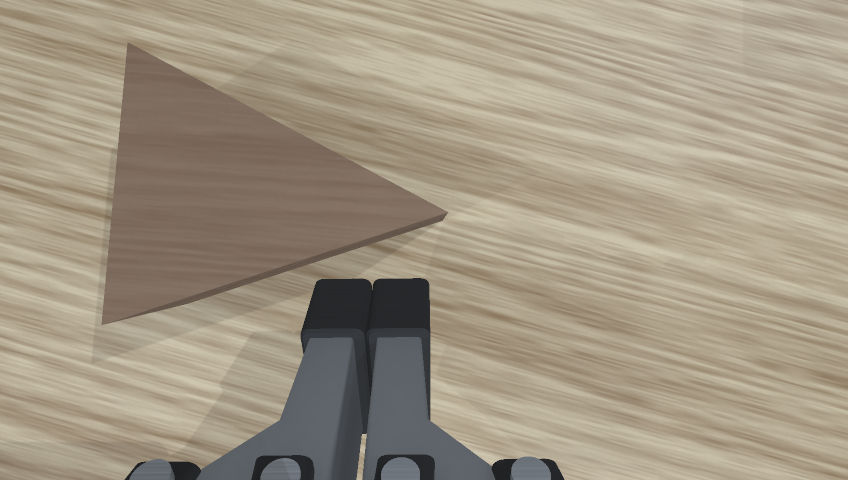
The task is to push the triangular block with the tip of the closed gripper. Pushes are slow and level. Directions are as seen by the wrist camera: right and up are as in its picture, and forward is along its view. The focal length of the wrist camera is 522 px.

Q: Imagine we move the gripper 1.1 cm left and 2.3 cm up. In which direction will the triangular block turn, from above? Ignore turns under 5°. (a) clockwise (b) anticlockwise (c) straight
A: b

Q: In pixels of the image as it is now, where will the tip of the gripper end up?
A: (322, 212)

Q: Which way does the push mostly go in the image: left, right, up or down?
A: up

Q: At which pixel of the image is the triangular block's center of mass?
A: (256, 200)

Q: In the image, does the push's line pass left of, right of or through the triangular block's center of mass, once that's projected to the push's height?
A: Right of it
